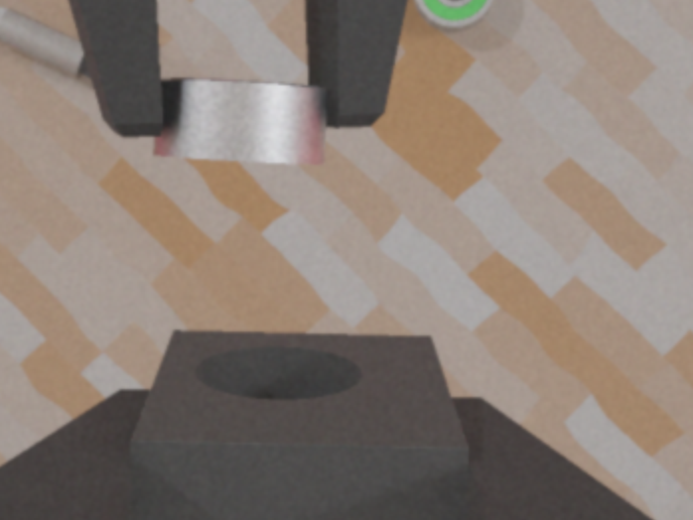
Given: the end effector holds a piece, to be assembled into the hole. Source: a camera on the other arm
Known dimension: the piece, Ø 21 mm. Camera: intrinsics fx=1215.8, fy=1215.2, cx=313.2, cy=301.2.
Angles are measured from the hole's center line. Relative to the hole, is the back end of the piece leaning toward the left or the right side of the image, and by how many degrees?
Toward the right side, 2 degrees

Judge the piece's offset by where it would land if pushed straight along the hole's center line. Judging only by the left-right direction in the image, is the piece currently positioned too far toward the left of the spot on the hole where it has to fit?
Yes

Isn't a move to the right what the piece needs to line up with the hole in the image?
Yes

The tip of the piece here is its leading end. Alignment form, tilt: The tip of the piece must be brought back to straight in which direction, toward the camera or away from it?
The tip must be brought back 8° away from the camera.

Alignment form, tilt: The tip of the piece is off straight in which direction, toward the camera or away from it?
The tip is off straight by 8° toward the camera.

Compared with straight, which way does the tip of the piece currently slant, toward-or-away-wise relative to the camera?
Toward the camera

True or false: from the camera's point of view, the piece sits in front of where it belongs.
True

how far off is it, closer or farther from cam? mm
closer, 1.9 mm

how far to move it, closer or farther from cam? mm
farther, 1.9 mm
